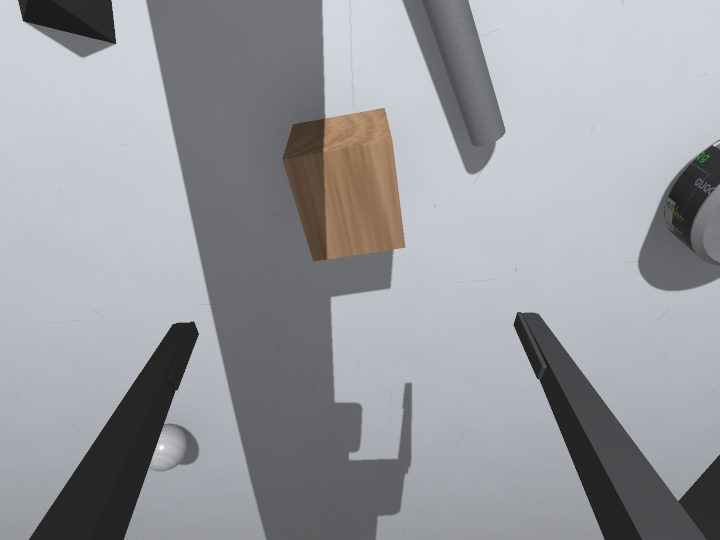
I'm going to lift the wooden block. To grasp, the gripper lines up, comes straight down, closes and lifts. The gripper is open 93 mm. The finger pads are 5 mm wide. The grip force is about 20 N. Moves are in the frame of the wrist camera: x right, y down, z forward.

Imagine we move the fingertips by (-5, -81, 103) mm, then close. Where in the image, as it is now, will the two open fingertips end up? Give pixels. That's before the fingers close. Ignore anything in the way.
(263, 152) and (433, 148)

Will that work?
Yes
